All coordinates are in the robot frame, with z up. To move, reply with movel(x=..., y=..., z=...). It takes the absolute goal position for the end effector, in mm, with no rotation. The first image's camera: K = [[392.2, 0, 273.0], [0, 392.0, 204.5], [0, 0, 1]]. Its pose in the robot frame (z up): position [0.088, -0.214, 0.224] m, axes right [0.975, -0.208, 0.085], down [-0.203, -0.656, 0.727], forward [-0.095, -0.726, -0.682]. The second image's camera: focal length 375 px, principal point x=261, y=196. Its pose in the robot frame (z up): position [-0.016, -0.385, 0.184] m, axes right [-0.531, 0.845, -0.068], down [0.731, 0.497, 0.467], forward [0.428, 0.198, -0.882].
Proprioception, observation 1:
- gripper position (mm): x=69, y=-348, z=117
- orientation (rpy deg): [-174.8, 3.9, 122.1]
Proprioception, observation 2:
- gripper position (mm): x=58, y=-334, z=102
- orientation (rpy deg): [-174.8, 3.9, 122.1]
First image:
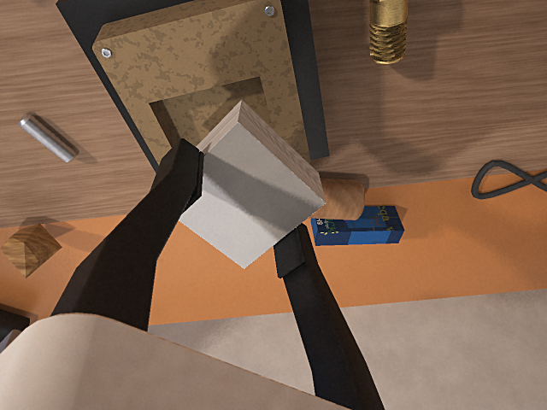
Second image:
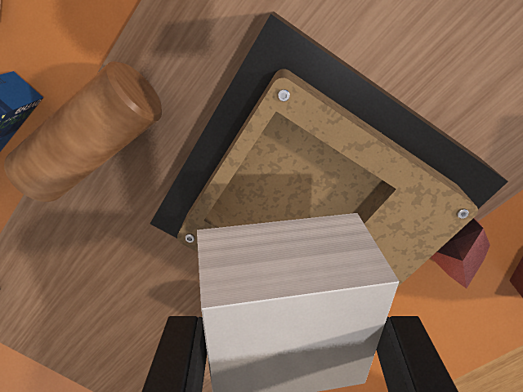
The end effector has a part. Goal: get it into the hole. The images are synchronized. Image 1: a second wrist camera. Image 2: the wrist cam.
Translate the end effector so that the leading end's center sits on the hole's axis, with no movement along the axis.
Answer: movel(x=46, y=-333, z=102)
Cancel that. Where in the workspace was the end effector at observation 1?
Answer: x=69, y=-348, z=117
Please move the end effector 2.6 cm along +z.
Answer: movel(x=58, y=-334, z=128)
